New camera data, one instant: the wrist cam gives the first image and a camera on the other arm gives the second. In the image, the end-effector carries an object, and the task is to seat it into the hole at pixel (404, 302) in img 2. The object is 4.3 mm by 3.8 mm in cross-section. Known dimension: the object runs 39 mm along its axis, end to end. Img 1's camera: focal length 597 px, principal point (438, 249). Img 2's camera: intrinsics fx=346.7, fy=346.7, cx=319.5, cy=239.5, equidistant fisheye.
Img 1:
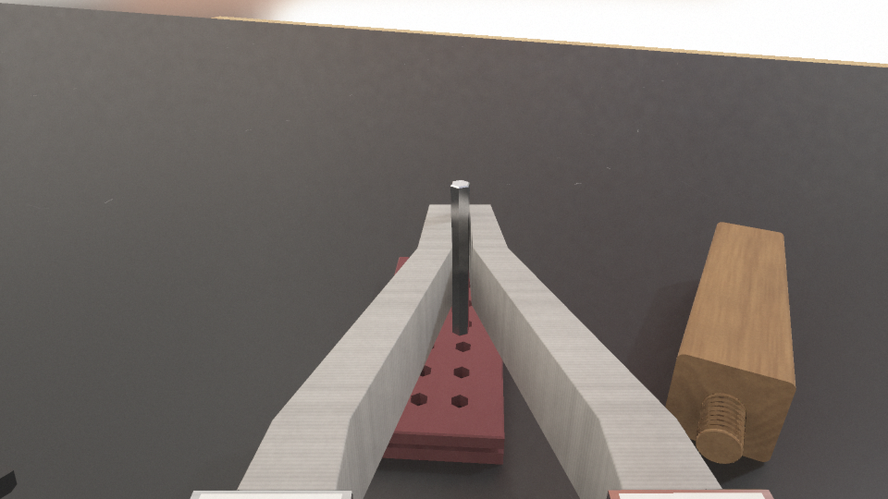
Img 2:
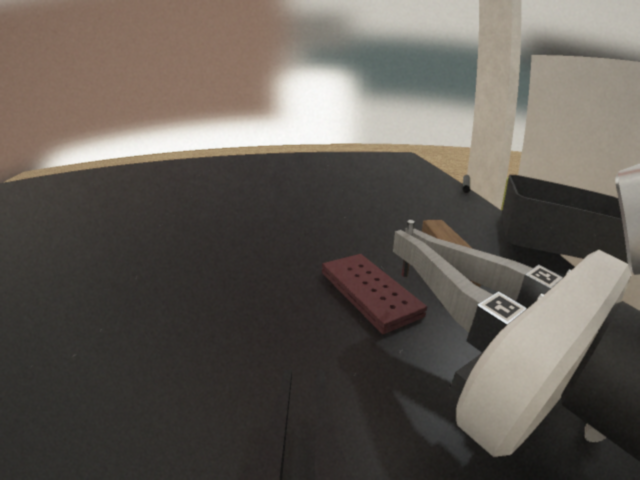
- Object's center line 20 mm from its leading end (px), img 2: (408, 248)
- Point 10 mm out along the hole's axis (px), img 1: (460, 370)
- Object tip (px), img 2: (404, 275)
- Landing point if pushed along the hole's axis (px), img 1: (460, 390)
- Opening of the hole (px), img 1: (459, 401)
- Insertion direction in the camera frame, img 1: [0.01, 0.87, 0.49]
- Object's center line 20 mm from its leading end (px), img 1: (460, 259)
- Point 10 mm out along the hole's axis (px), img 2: (406, 290)

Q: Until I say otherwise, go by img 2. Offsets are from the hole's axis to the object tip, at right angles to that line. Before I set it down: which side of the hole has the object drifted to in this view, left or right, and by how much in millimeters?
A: Left, 2.7 millimeters
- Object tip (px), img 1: (460, 331)
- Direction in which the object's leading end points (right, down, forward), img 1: [0.02, 0.88, 0.48]

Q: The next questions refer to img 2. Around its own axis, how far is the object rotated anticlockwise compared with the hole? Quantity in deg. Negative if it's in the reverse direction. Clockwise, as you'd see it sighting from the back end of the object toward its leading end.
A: -6
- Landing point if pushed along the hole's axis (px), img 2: (401, 299)

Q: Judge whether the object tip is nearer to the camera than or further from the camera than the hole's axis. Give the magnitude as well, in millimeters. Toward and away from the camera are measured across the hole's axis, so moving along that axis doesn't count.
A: 2.7 mm further

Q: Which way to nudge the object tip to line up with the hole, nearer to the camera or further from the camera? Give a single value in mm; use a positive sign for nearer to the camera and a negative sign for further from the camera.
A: +2.7
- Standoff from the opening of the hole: 19.0 mm
